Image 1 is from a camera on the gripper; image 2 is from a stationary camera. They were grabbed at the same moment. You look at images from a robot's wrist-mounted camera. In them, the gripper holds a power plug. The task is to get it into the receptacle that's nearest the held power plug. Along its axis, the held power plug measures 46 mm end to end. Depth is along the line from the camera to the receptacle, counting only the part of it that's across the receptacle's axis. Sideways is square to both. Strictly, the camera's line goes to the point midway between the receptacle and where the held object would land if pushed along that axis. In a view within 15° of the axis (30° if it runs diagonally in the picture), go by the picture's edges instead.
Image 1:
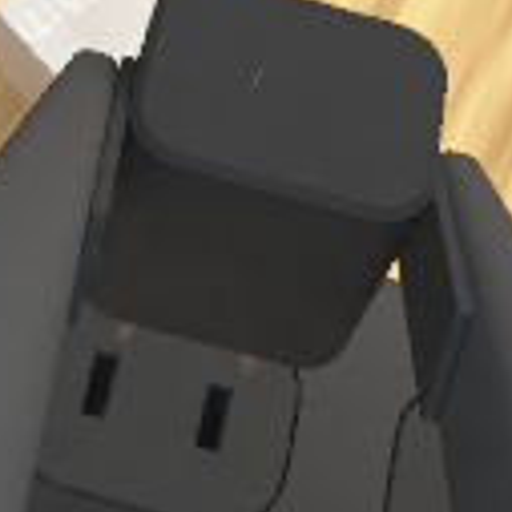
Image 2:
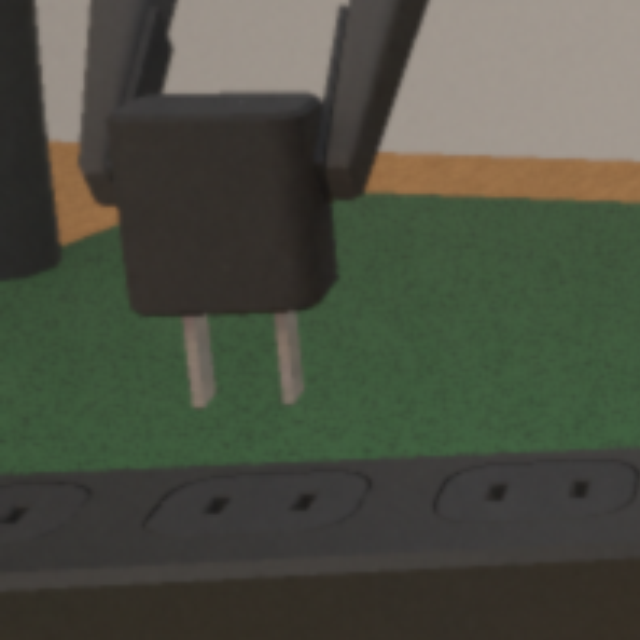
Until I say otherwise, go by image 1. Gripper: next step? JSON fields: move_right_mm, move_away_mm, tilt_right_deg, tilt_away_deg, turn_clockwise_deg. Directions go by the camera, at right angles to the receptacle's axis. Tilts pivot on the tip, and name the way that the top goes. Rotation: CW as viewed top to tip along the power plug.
{"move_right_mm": 0.0, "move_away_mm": -0.1, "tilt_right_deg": 0, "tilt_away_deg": 0, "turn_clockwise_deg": 1}

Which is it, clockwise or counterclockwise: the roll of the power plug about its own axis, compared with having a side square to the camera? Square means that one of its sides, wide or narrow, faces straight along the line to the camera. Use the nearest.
Counterclockwise
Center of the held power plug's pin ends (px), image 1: (187, 329)
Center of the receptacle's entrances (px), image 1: (156, 400)
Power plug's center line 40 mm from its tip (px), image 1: (279, 121)
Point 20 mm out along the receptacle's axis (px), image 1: (194, 314)
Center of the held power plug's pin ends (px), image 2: (249, 400)
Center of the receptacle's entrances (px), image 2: (261, 502)
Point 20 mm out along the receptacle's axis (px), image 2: (247, 379)
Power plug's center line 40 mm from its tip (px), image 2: (221, 141)
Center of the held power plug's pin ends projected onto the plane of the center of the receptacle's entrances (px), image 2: (260, 502)
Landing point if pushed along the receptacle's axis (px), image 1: (156, 399)
